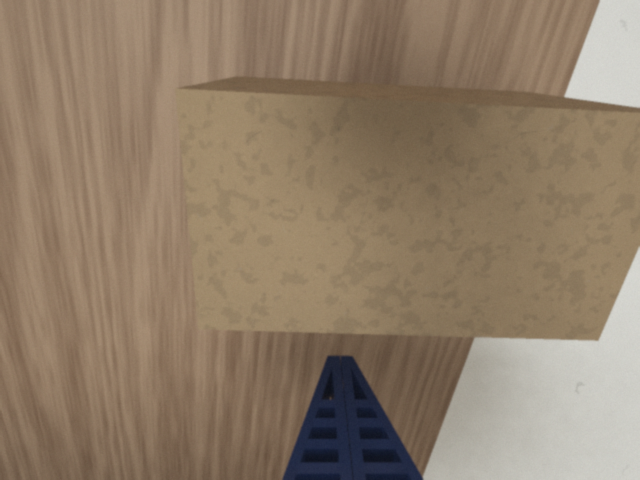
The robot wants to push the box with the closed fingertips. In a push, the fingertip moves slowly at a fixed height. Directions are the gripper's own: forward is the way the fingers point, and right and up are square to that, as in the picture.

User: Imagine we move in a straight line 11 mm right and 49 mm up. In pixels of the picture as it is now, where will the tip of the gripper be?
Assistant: (389, 224)

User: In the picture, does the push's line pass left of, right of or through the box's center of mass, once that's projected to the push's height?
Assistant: Through it

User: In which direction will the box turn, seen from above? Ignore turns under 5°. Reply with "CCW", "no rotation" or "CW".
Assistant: no rotation

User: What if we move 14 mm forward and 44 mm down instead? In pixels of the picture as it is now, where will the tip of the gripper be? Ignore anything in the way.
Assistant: (331, 430)
